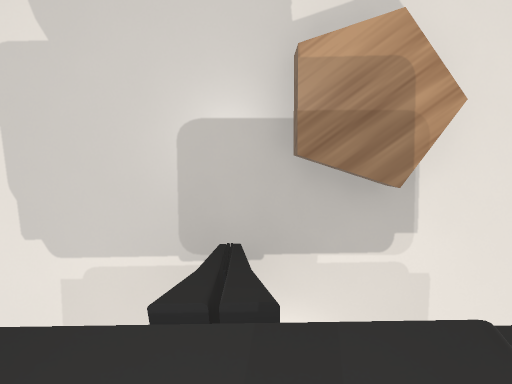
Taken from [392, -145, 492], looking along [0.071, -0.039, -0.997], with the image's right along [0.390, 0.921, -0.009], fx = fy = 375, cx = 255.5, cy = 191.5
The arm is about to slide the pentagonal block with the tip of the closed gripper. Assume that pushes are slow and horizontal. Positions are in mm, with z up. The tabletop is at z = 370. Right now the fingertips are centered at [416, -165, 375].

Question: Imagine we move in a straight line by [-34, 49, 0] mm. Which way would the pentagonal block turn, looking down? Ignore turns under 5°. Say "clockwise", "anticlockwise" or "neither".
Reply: clockwise
